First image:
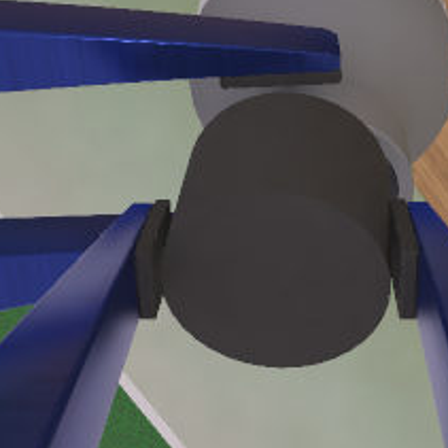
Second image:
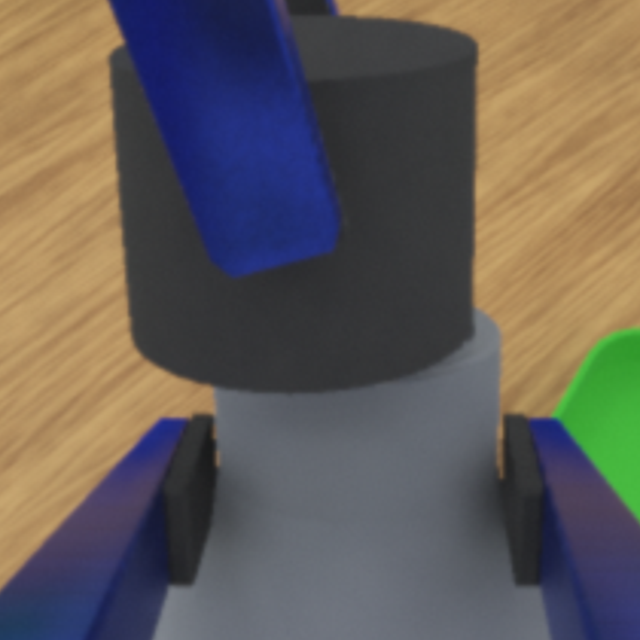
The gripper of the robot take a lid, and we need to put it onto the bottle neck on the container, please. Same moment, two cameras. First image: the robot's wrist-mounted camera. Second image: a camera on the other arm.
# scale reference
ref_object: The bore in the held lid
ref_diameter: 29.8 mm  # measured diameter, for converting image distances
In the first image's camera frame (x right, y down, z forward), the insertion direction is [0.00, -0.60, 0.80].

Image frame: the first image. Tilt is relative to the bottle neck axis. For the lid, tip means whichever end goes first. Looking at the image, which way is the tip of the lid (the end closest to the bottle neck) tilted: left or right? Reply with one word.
right
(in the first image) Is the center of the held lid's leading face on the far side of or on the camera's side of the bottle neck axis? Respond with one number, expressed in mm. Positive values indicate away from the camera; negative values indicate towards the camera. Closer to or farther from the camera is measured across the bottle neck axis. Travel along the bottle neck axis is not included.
-4.8
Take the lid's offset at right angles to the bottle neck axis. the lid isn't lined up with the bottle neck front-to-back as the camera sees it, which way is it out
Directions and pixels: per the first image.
forward, toward the camera
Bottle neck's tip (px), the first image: (327, 193)
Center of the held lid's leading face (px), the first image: (288, 178)
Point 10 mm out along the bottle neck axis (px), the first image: (329, 230)
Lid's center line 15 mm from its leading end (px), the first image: (280, 235)
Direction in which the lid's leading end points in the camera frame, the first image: [0.06, -0.60, 0.80]
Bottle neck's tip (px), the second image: (356, 327)
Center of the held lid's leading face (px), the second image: (301, 322)
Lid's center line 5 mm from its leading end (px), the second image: (300, 272)
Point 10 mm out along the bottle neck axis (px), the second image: (355, 230)
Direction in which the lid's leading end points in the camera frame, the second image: [0.00, 0.88, 0.47]
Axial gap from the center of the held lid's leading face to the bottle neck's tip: 2.7 mm
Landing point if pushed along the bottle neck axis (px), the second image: (302, 349)
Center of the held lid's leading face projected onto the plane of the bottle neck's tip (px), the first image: (288, 169)
